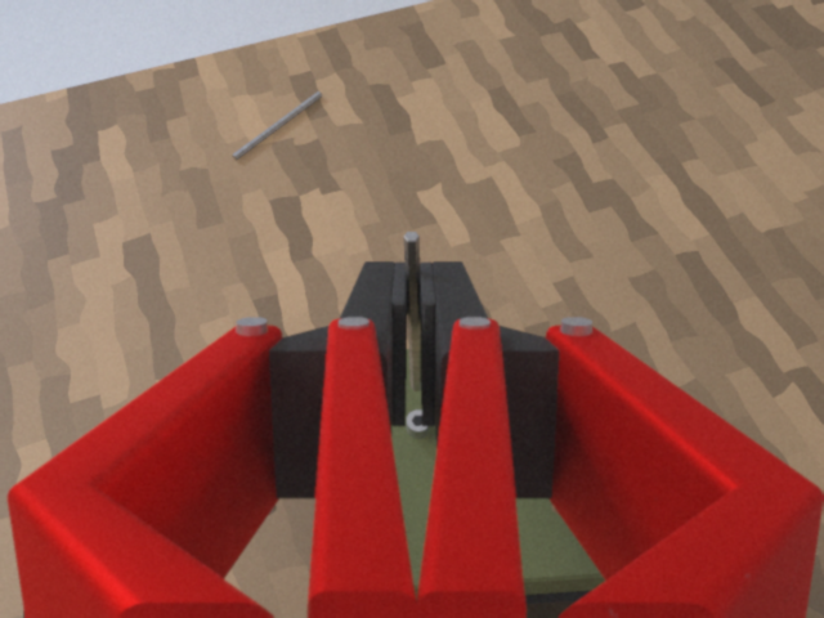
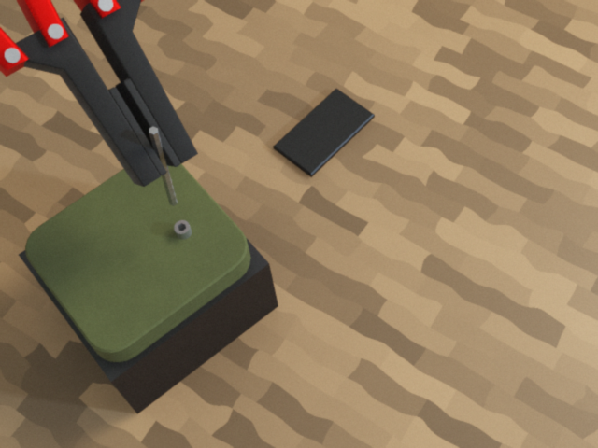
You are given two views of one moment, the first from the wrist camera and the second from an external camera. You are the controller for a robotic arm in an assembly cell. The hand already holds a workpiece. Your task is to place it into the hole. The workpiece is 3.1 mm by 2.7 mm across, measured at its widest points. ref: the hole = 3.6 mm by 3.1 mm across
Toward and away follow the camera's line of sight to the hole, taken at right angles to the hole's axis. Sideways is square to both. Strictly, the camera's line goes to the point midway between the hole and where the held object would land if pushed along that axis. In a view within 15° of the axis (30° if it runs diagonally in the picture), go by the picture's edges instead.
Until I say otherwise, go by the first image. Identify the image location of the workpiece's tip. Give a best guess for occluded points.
(416, 387)
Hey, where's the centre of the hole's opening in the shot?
(418, 420)
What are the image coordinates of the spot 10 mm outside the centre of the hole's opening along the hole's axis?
(418, 402)
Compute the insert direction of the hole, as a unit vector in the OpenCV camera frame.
[0.00, 0.56, 0.83]
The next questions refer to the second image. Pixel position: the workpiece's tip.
(173, 202)
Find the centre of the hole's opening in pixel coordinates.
(181, 227)
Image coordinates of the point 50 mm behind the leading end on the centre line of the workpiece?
(154, 133)
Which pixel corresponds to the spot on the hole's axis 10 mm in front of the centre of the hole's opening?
(177, 214)
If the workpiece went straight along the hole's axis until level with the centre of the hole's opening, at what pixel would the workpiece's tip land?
(182, 226)
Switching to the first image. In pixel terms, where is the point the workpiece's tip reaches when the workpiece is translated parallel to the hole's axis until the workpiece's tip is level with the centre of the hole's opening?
(416, 421)
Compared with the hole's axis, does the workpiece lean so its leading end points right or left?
right
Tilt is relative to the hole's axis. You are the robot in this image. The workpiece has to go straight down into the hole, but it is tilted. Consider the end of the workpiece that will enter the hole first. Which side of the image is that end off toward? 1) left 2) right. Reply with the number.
2
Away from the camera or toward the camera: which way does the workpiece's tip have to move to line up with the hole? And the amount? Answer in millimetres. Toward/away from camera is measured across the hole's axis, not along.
away, 0.2 mm
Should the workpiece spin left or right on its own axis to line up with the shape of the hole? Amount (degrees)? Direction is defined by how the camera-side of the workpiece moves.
Hard to tell from this view: probably between 2 degrees left and 26 degrees right. A closer look or another angle would help.
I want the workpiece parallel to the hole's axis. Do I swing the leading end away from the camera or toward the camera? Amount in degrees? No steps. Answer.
away, 5 degrees
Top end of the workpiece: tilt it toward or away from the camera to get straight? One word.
toward
